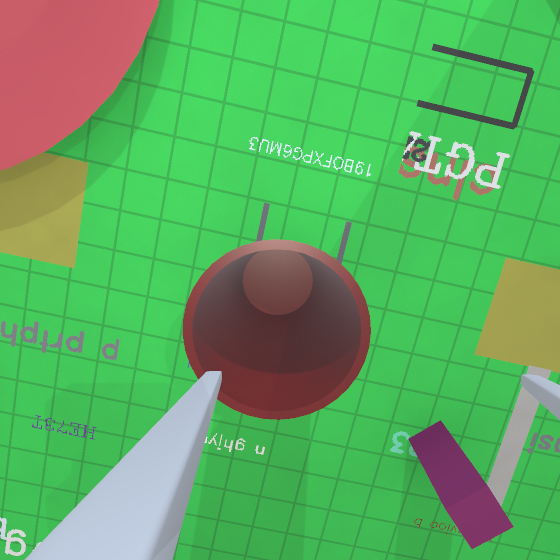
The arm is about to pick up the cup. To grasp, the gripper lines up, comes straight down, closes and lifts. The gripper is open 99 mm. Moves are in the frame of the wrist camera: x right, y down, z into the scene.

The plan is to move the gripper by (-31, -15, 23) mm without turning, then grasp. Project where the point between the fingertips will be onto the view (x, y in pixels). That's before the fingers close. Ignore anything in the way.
(277, 324)

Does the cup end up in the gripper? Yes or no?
Yes

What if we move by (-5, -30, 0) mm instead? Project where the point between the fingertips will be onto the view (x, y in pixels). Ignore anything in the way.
(356, 286)

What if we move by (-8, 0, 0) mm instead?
(347, 377)

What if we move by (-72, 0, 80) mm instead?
(198, 342)

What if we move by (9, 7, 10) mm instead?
(390, 391)

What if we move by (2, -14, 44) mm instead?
(353, 321)

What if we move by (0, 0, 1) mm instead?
(371, 377)

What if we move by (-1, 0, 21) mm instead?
(357, 365)
